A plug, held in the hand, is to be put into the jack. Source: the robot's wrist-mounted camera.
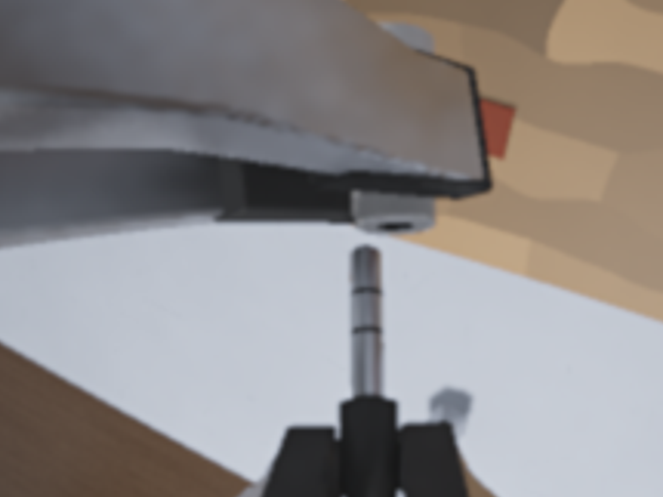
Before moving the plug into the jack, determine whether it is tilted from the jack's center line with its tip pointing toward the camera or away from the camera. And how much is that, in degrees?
10.1 degrees away
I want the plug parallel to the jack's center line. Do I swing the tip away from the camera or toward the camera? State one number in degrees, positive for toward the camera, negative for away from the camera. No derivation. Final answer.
+10.1
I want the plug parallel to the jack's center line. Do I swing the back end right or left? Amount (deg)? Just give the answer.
0.8 degrees right
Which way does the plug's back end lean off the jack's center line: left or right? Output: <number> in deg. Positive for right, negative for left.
-0.8
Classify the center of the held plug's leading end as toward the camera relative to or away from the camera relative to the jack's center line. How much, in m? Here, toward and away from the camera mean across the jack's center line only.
Hard to tell from this view: somewhere between 0.0050 m toward and 0.0050 m away. A closer look or another angle would help.
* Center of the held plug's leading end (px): (365,248)
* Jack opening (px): (395,226)
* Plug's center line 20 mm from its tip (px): (367,349)
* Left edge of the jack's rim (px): (376,227)
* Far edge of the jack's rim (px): (395,231)
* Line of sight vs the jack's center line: 75.3 degrees
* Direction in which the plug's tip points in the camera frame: [-0.03, -0.99, 0.17]
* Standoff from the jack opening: 0.0034 m
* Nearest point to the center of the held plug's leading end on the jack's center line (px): (396,243)
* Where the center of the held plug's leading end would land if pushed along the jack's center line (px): (364,231)
